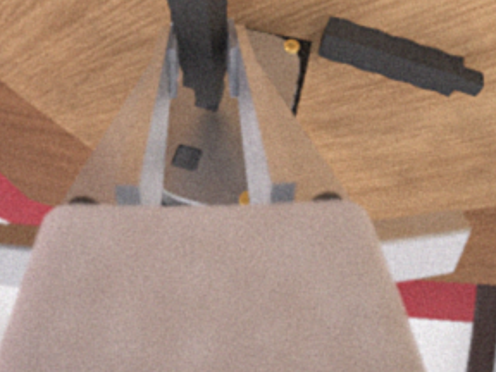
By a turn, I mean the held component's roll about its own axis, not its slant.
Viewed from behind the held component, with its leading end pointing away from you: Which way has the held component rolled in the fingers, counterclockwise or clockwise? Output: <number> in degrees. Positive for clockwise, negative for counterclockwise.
21

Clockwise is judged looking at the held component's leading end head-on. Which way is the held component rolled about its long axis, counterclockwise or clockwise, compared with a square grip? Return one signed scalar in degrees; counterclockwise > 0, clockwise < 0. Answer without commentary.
21
